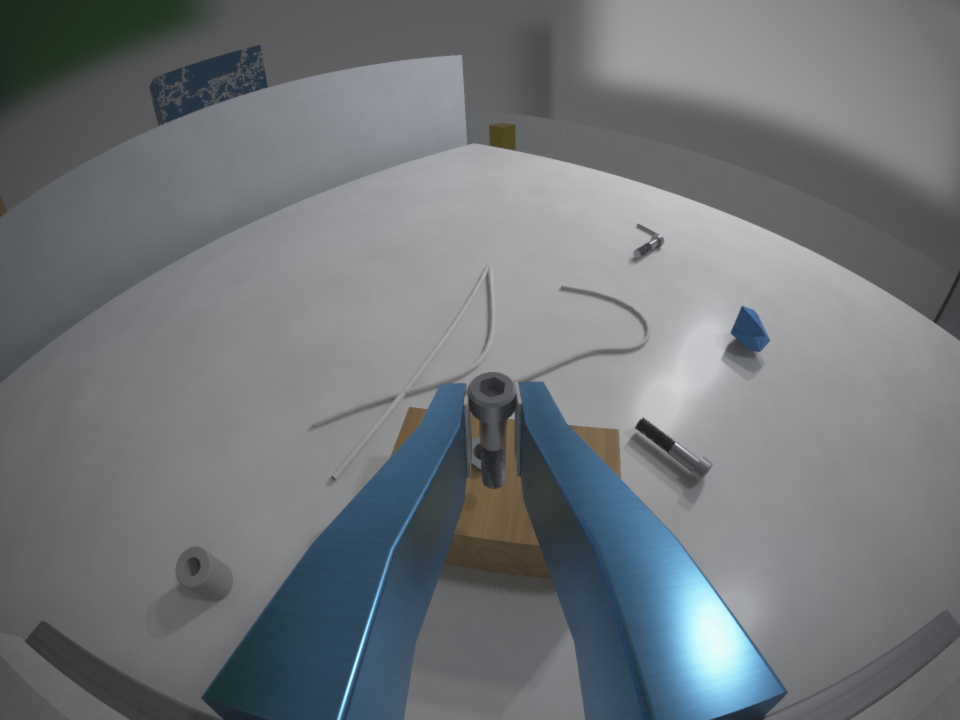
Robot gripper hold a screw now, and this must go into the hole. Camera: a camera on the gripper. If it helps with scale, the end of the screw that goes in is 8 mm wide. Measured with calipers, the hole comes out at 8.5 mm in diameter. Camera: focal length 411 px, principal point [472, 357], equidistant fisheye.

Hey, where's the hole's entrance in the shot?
[484, 451]
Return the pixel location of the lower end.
[493, 479]
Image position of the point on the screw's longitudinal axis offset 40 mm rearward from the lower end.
[492, 402]
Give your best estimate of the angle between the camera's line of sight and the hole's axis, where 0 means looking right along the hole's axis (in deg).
34 degrees
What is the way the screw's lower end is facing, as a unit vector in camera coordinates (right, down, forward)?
[0.05, 0.74, 0.68]
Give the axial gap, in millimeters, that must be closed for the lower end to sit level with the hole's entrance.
11.7 mm
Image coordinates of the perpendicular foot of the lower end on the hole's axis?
[483, 433]
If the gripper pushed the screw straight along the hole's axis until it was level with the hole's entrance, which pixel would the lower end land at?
[493, 495]
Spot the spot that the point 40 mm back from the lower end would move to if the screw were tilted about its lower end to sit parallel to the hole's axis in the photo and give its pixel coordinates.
[492, 402]
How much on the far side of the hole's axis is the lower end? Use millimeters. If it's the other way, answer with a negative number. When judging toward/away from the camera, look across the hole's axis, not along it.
-19.8
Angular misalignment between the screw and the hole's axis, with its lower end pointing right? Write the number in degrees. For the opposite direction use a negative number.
0
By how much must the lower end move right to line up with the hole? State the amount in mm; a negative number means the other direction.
-3.1
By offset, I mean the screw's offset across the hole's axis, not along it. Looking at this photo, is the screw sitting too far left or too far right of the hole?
It's sitting too far right.
